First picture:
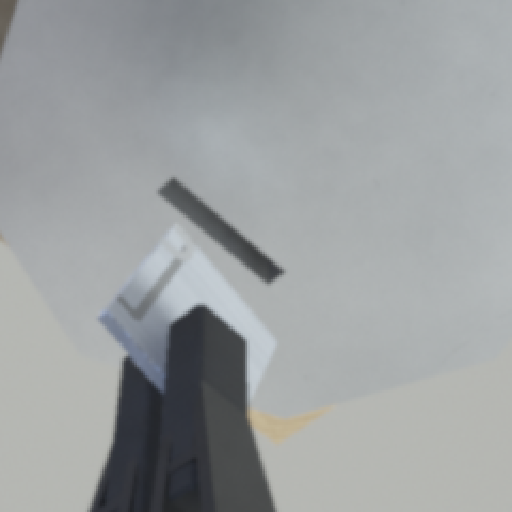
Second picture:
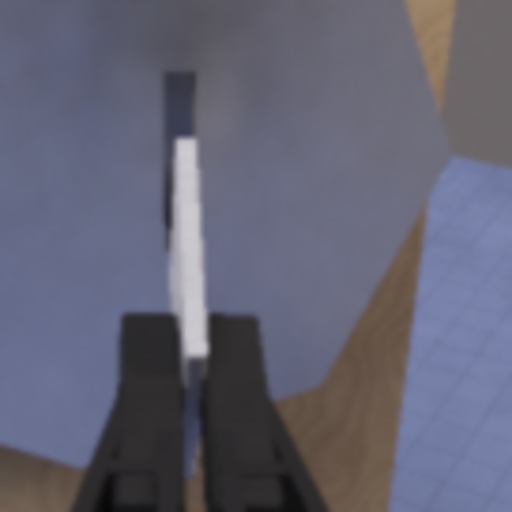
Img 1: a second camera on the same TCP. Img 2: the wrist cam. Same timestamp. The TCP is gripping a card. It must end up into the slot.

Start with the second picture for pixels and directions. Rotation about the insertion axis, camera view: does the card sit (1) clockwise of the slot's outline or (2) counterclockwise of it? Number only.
1
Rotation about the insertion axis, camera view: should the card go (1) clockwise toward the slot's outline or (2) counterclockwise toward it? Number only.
2
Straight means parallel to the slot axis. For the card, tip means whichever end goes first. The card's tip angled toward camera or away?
toward
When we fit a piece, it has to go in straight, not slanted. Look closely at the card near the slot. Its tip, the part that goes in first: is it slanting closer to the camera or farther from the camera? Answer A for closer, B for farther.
A
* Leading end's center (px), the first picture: (223, 286)
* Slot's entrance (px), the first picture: (222, 233)
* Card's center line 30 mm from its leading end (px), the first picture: (167, 377)
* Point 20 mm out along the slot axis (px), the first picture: (221, 309)
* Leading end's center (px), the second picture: (181, 210)
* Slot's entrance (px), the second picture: (179, 165)
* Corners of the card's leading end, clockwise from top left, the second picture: (176, 137), (194, 137), (185, 274), (169, 274)
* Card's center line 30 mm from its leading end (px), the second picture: (189, 406)
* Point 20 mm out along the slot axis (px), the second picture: (182, 234)
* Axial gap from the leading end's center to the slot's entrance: 14.1 mm
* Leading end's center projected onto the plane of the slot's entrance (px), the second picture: (179, 163)
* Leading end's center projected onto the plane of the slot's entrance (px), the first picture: (224, 234)
